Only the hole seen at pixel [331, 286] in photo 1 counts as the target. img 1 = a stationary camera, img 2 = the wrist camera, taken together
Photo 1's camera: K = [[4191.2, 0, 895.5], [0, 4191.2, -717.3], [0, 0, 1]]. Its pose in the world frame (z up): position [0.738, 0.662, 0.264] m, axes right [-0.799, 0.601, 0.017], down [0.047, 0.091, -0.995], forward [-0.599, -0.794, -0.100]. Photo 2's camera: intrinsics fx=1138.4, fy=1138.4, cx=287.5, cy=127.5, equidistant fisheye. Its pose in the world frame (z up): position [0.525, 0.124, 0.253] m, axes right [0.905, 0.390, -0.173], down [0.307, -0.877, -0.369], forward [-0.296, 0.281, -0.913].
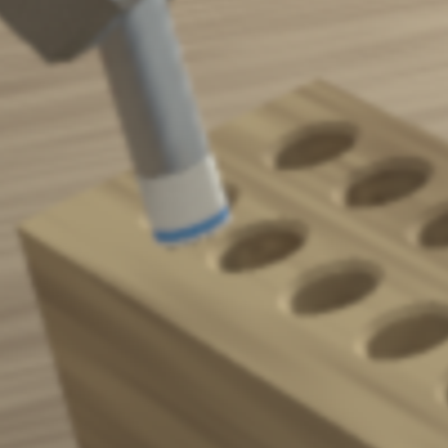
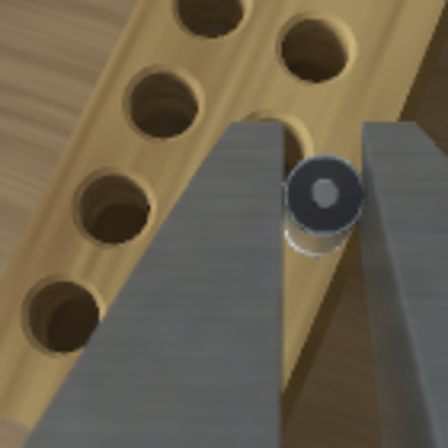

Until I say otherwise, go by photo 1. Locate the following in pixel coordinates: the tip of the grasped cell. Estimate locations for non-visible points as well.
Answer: (193, 232)
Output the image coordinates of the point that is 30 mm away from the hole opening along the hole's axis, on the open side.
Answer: (279, 88)
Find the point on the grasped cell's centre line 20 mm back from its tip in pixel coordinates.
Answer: (152, 95)
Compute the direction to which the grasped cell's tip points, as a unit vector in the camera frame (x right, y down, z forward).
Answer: [0.25, 0.96, 0.14]
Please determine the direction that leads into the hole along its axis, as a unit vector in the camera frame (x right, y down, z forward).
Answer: [0.19, 0.95, 0.26]
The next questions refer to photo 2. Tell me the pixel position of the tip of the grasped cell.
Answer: (316, 225)
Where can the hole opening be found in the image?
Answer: (270, 149)
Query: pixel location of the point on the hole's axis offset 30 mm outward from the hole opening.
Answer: (282, 97)
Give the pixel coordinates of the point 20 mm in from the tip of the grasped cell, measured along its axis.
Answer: (319, 213)
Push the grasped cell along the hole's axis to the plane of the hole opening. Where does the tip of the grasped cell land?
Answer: (310, 237)
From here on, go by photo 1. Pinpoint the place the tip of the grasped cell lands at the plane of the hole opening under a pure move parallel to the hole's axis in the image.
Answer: (212, 302)
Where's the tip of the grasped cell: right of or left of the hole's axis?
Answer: Left
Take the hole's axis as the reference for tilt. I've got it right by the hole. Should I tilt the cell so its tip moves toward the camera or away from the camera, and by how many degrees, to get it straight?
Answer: Tip away from the camera, 7°
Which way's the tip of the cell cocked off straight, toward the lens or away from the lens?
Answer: Toward
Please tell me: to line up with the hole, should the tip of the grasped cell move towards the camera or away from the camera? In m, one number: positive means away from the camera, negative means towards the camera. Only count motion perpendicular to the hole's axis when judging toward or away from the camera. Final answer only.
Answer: -0.006
